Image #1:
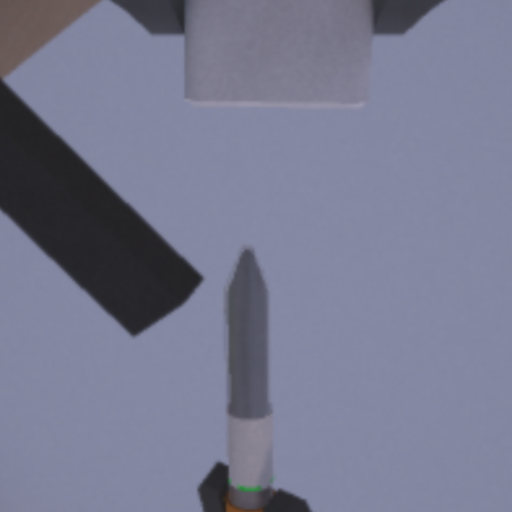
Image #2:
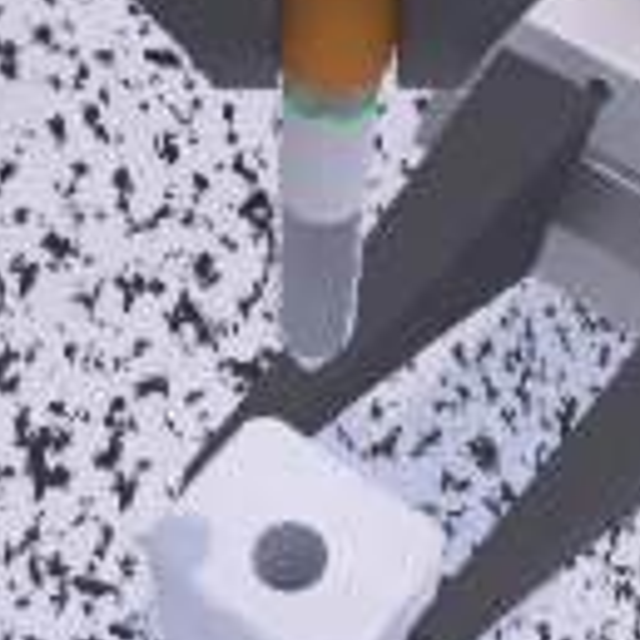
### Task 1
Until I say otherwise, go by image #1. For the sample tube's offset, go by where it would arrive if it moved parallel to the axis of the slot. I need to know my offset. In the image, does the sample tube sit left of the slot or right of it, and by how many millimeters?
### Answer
Left of it, 4.4 mm
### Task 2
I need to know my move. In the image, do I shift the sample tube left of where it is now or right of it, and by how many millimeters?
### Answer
Right of it, 4.4 mm
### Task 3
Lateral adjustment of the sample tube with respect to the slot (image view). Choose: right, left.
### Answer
Right
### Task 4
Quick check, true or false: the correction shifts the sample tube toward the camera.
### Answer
False
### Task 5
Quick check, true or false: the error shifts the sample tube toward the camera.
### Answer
True
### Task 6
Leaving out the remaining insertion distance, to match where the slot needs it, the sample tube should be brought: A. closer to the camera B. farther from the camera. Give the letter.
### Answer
B
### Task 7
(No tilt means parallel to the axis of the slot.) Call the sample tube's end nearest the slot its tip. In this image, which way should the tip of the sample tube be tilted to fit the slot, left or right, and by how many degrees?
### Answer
Right, 1.6 degrees
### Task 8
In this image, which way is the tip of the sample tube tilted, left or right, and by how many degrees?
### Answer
Left, 1.6 degrees
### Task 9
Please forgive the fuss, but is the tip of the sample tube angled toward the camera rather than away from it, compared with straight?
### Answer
No
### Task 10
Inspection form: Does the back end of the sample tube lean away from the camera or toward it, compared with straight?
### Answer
The back end leans 1.9° toward the camera.
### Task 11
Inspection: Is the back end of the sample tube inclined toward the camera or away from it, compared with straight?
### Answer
The back end is inclined 1.9° toward the camera.
